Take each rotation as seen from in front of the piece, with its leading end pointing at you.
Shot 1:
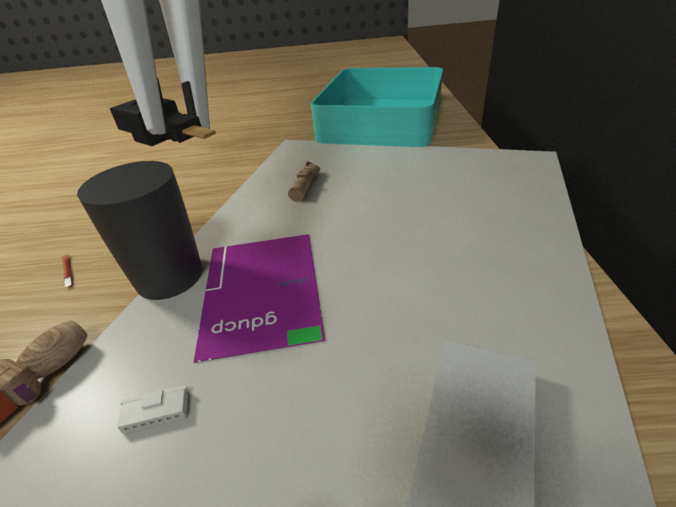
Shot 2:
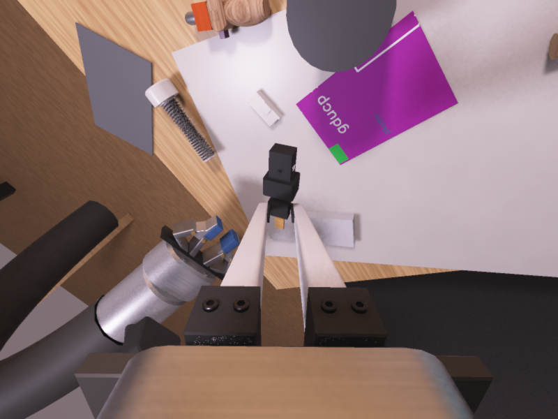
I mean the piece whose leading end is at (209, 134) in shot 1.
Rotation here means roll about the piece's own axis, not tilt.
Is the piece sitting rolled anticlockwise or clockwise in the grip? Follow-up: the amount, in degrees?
Anticlockwise, 19 degrees
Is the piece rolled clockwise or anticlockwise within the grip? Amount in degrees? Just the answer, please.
Anticlockwise, 19 degrees
